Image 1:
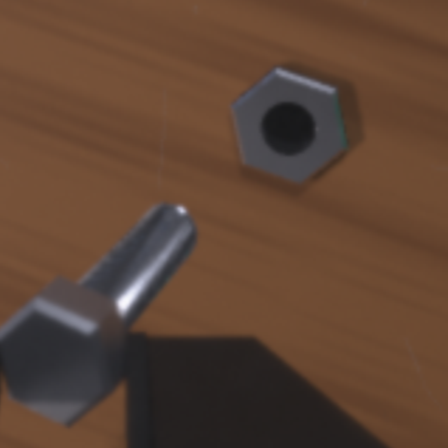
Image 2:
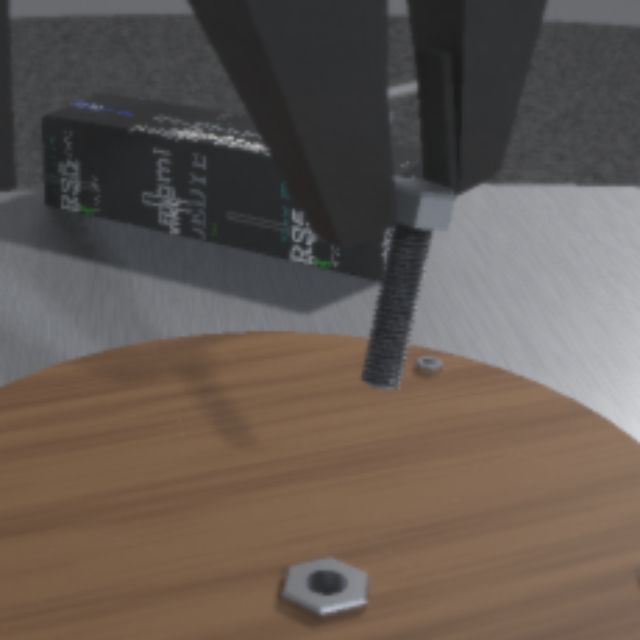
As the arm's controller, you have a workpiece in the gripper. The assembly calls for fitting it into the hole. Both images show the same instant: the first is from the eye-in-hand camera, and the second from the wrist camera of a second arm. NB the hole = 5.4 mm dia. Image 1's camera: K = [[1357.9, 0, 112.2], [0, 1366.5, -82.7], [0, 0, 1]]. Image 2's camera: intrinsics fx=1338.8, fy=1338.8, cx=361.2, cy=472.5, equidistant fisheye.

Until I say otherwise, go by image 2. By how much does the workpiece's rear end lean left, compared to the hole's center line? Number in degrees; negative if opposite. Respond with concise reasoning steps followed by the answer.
Tip at x=380, y=382
20 mm back along its center line: x=414, y=222
If it were straight, that would be at x=390, y=225
The difference has a component of 24.1 px right
At about 8.76 px/mm, that's 24.1 / 8.76 = 2.8 mm
Its rear end leans asin(2.8 / 20) = 8° that way, so its tip points left
Answer: -8
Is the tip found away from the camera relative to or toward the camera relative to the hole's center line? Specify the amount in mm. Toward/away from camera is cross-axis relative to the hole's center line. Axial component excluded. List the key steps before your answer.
Image 2: tip at x=380, y=382, hole at x=326, y=582
Image 1: tip at x=170, y=231, hole at x=288, y=128
Let g be the gap along the axis, d the offset away from image 2's camera, and s the offset to the right in image 2
s ≈ 5.1 mm
In image 2 it looks 24.1 mm out along the axis: 0.82 g + 0.58 d - 0.01 s = 24.1
In image 1 it looks -8.0 mm across the axis (right is positive): -0.58 d - 0.82 s = -8.0
Solving: g = 24.8 mm, d = 6.6 mm
Answer: away, 6.6 mm
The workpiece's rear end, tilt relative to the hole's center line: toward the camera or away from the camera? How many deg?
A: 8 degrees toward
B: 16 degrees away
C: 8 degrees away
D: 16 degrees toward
C
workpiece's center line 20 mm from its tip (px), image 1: x=75, y=337
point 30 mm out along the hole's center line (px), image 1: x=267, y=248
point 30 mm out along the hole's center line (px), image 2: x=337, y=366
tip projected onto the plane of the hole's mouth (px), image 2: x=368, y=555
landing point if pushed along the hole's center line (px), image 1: x=204, y=136
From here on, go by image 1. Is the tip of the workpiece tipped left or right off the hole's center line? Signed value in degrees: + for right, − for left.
11
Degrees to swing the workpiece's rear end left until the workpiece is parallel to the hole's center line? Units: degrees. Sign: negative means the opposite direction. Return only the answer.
-11
